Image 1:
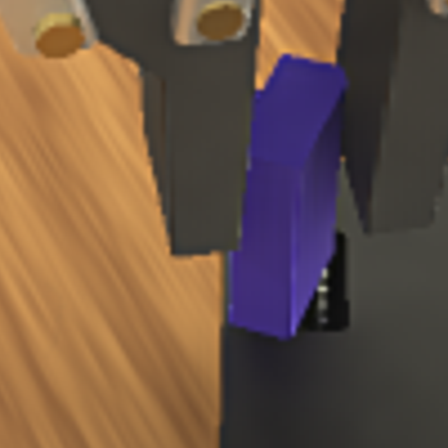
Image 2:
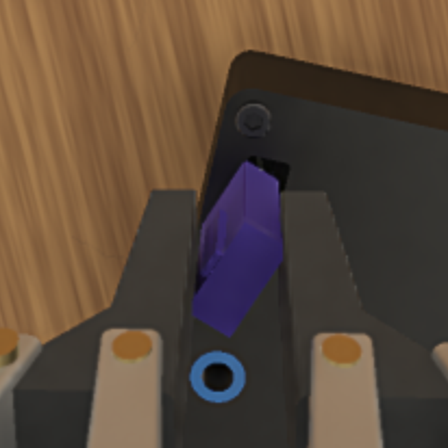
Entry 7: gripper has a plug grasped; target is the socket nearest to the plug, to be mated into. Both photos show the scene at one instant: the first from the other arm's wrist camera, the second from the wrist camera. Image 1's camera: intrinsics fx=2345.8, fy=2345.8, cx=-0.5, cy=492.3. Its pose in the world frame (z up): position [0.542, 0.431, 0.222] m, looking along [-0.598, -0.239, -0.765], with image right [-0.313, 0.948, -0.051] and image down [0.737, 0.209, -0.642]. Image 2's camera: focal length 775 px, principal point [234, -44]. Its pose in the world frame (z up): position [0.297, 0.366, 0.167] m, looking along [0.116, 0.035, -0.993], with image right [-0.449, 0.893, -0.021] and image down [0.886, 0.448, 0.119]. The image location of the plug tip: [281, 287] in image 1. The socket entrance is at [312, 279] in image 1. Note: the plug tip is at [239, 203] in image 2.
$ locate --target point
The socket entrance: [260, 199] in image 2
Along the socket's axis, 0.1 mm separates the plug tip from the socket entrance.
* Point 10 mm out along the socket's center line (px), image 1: [316, 216]
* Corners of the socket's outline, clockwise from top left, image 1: [276, 230], [346, 231], [349, 331], [276, 329]
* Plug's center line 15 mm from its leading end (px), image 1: [286, 190]
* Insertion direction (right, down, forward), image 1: [0.05, 0.64, 0.76]
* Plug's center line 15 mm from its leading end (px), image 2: [238, 242]
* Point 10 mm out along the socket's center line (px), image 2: [260, 224]
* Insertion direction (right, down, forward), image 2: [0.02, -0.12, 0.99]
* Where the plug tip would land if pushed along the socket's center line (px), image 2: [239, 203]
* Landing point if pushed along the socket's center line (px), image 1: [281, 288]
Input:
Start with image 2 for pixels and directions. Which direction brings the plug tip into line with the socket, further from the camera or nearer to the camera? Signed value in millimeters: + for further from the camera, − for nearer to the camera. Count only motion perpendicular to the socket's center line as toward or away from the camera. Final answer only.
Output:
-0.7
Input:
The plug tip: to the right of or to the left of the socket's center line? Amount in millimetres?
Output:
3.8 mm left
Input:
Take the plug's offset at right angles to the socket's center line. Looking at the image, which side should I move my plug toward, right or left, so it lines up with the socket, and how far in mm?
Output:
Right, 3.8 mm
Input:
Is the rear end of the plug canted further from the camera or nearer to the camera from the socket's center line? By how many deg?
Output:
0 deg
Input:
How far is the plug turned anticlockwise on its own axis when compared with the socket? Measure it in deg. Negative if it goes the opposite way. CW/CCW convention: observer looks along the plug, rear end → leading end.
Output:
-19
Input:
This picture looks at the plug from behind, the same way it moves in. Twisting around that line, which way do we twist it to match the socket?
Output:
Counterclockwise.
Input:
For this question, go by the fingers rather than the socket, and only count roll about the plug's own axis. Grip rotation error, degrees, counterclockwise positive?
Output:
-31°
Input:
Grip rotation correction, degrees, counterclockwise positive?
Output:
+31°
